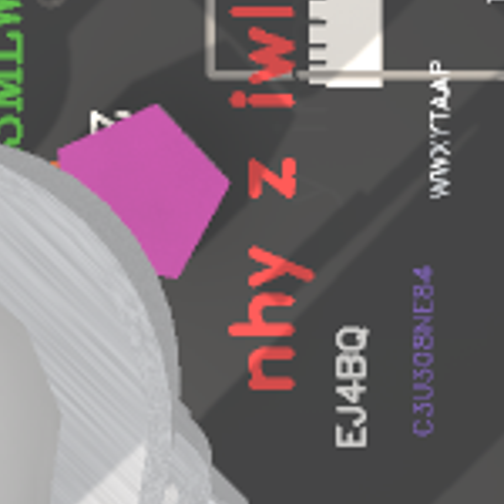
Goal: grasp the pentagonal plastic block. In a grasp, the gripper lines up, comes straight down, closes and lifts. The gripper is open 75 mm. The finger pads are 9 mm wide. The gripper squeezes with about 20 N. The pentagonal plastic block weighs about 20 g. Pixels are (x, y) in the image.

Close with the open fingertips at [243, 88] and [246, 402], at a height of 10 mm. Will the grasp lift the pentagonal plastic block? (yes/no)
no
